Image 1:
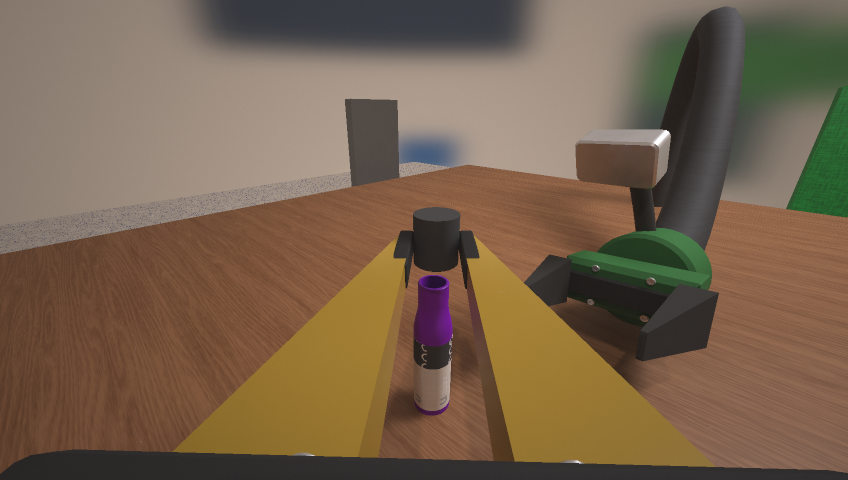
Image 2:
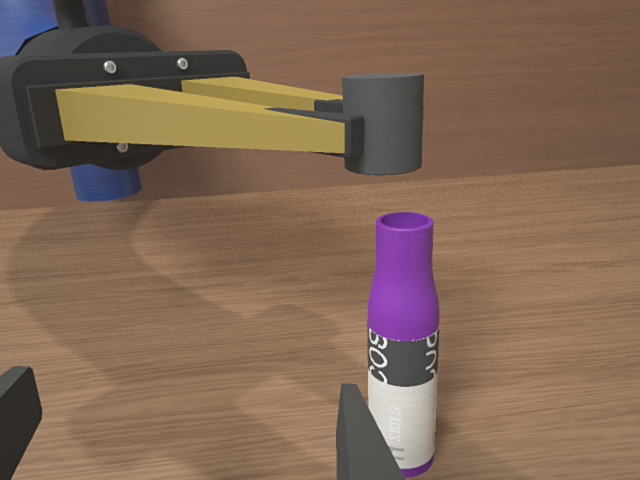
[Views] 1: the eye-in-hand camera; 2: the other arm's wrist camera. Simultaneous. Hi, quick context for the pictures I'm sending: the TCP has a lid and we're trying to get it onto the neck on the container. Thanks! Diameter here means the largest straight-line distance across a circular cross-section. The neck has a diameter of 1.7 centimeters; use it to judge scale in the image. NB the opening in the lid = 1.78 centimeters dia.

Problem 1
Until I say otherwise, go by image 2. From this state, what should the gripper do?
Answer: Move the lid 6.4 mm right and 3.3 mm towards the camera. Then push it straight on.
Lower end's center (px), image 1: (435, 261)
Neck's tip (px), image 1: (433, 281)
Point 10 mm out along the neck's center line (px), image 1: (434, 265)
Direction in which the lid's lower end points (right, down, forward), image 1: [0.00, 0.93, 0.37]
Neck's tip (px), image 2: (404, 220)
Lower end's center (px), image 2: (382, 166)
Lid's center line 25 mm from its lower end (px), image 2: (382, 77)
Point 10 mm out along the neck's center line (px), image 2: (404, 187)
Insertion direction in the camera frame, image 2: [0.04, 0.94, 0.35]
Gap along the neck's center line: 15.5 mm
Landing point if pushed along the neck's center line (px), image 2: (382, 216)
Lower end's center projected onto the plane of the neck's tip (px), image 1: (435, 288)
